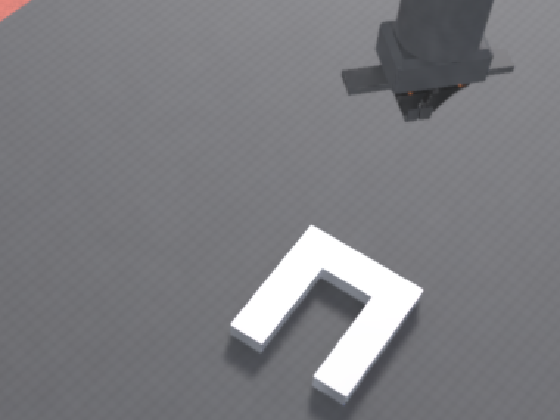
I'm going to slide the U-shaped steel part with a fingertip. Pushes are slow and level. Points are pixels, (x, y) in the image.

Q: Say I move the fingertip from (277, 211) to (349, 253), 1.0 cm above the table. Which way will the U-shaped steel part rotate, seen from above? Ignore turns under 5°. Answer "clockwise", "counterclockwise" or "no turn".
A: clockwise
